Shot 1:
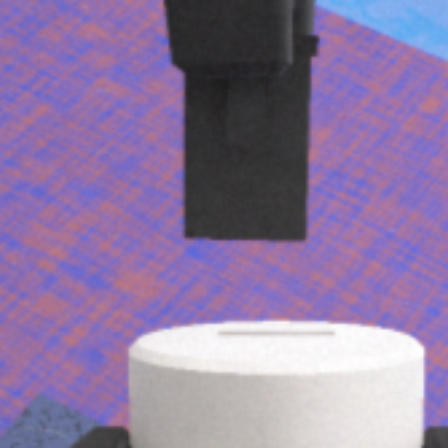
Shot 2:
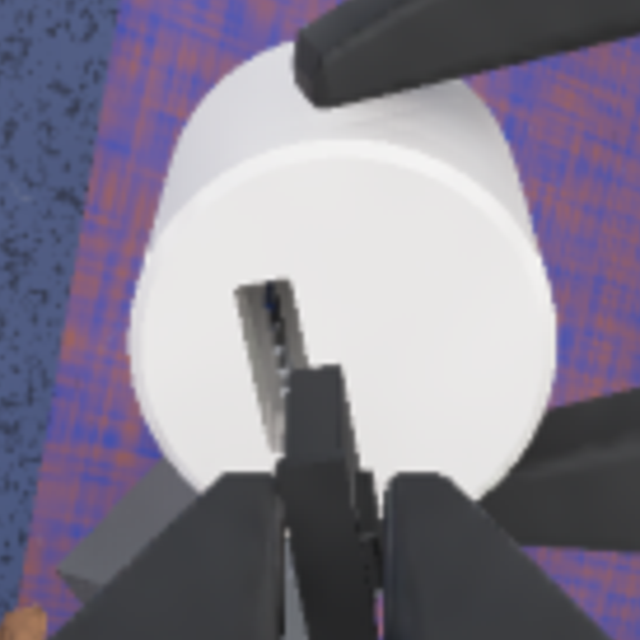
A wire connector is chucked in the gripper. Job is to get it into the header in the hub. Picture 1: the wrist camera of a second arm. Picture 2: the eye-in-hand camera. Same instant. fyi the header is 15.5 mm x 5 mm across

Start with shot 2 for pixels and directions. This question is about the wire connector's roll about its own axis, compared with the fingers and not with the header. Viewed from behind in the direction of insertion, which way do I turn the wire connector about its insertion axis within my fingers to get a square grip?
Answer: Clockwise
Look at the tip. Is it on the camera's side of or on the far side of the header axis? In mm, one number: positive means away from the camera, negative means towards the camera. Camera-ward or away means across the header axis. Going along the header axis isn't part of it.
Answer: 3
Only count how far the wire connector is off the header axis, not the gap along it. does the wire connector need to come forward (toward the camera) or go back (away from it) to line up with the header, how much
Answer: forward, 3 mm
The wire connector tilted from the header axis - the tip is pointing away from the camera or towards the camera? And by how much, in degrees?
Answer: 1° away
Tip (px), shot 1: (245, 239)
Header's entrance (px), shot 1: (275, 333)
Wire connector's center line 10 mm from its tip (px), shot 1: (247, 155)
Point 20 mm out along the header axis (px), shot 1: (275, 172)
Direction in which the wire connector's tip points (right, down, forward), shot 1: [-0.02, 0.97, 0.25]
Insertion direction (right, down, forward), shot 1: [0.00, 0.97, 0.24]
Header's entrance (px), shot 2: (280, 367)
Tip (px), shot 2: (330, 452)
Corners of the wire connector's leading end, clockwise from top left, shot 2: (286, 370), (341, 360), (372, 531), (319, 540)
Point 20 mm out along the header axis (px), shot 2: (273, 456)
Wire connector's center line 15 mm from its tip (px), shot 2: (330, 523)
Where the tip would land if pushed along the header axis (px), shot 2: (330, 399)
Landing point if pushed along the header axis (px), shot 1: (246, 337)
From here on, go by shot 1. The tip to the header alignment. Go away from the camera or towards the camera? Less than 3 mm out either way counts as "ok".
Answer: Away
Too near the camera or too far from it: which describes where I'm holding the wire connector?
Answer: Too near the camera.
